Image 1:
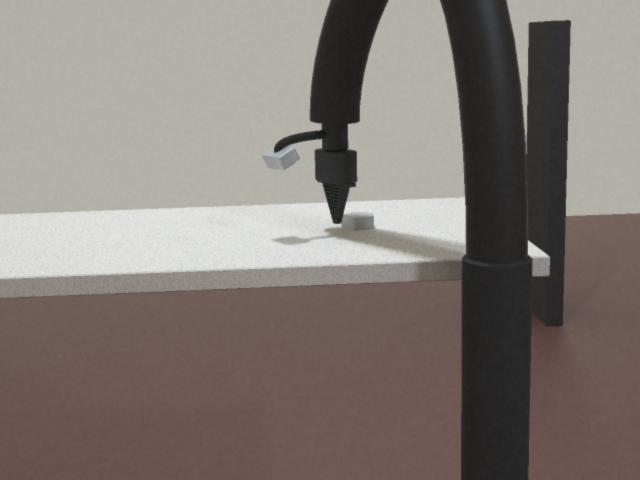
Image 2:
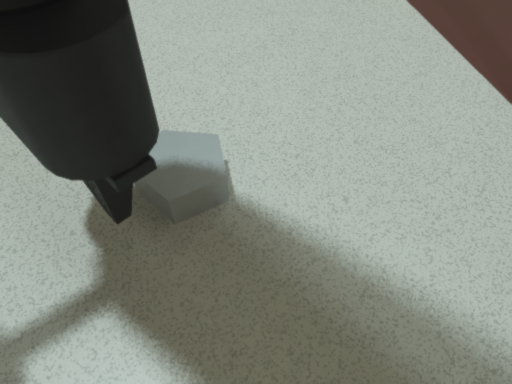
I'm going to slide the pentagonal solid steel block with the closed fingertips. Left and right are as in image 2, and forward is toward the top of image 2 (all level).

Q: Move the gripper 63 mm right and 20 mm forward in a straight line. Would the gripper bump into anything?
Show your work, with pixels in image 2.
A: Path of the gripper's tip: (118, 214) to (239, 184)
Height above the table: 13 mm to 13 mm
After 18 mm, a finger hits the pentagonal solid steel block at (147, 182).
Answer: Yes
